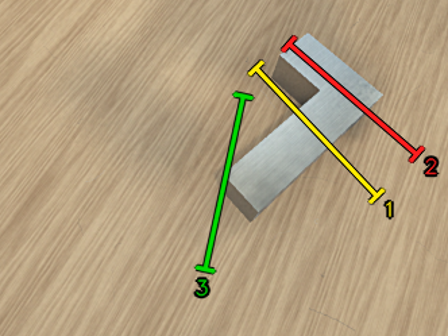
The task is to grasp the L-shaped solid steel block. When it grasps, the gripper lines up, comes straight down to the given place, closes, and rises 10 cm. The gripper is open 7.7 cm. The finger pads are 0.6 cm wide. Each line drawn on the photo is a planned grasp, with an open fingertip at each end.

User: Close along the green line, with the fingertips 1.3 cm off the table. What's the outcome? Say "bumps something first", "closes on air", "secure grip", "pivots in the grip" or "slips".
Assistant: slips
